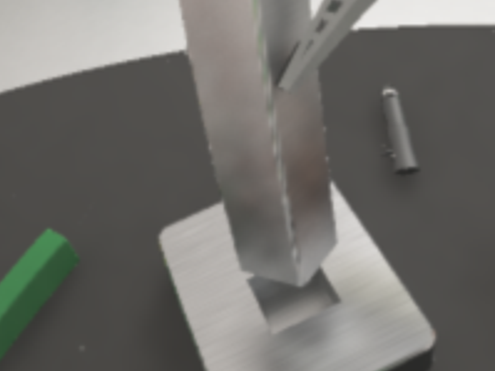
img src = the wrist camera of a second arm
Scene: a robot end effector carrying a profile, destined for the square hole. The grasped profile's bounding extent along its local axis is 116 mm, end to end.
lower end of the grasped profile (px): (289,255)
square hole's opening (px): (292,290)
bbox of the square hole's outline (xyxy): [246, 249, 342, 334]
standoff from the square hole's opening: 22.4 mm
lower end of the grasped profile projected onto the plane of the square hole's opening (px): (298,287)
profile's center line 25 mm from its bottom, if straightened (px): (277,212)
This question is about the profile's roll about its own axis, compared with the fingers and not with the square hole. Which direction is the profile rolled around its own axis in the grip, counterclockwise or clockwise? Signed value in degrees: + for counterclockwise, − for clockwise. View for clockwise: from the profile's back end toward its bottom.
7
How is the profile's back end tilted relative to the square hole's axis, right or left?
right
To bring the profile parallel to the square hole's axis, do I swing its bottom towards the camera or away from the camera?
away
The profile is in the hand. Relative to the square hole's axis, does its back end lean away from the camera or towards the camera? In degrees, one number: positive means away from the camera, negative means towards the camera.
14
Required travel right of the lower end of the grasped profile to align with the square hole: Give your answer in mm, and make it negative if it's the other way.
-2.7
